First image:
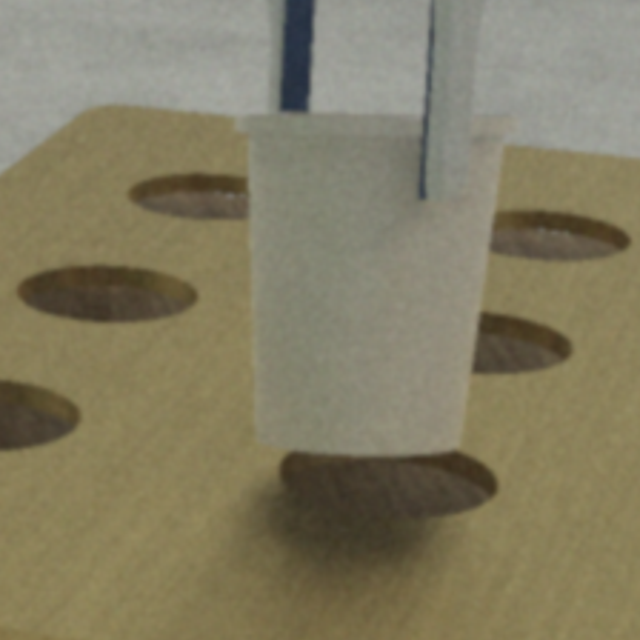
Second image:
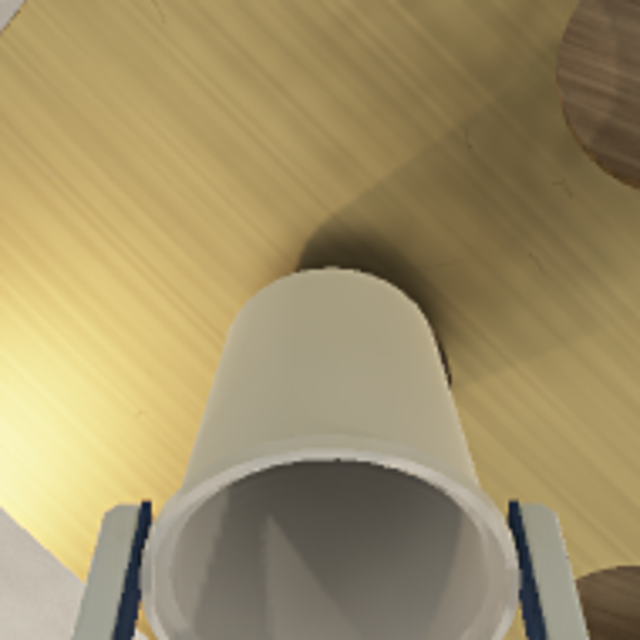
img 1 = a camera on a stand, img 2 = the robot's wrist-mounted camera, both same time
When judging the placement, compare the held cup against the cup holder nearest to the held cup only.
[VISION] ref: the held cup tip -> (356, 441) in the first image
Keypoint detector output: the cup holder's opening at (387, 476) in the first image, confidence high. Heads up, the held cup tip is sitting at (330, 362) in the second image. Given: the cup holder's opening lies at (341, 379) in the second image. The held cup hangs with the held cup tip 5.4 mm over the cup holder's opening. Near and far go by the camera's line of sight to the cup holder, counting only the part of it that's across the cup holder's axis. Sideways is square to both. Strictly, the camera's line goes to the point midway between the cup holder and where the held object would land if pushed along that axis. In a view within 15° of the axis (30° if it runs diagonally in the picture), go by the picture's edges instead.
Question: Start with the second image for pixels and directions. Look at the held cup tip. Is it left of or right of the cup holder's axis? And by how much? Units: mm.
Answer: left, 2.1 mm
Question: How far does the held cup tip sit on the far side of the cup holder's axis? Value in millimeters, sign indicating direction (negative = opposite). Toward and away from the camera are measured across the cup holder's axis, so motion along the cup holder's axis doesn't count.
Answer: -4.6
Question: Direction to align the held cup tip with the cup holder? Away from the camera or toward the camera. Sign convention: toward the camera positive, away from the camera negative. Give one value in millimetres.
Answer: -4.6
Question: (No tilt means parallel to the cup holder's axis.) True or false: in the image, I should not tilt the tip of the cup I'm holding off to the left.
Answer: True
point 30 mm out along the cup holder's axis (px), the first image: (412, 247)
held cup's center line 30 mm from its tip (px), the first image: (371, 197)
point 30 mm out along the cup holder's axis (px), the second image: (276, 513)
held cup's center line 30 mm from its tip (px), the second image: (330, 528)
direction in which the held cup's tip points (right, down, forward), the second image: [0.00, -0.35, 0.94]
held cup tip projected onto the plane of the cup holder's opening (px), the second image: (340, 342)
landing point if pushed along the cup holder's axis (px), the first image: (352, 481)
